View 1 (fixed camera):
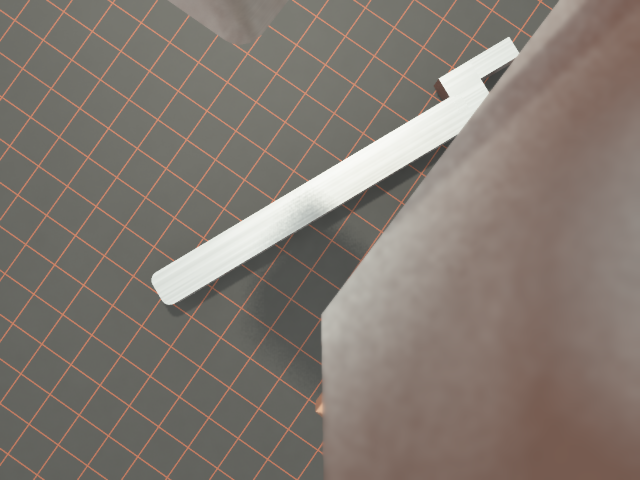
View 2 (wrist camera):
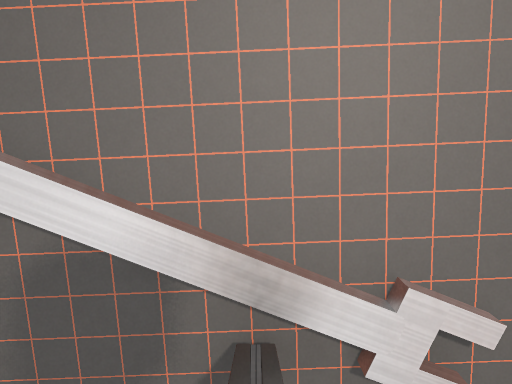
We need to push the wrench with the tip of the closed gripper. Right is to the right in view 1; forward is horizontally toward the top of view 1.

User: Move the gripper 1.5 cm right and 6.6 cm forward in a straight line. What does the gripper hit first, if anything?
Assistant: The wrench
